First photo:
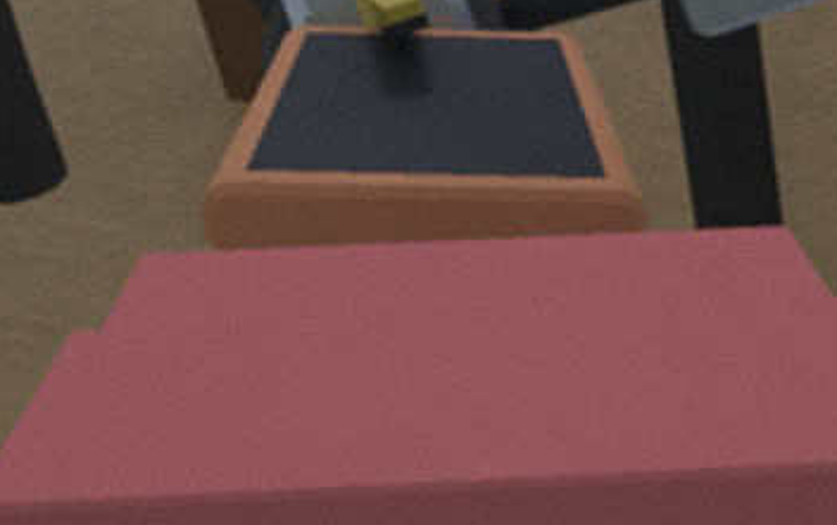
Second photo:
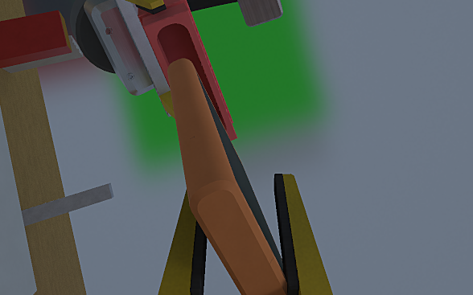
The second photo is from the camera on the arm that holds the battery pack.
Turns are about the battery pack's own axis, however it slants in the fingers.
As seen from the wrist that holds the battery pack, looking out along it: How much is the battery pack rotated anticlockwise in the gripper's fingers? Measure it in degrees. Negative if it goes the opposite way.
21
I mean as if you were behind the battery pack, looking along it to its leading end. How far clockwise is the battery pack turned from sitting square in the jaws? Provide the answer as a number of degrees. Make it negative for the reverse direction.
-21
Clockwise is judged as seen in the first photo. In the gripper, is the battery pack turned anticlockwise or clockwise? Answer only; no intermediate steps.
Clockwise
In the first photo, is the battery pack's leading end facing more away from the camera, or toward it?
Toward
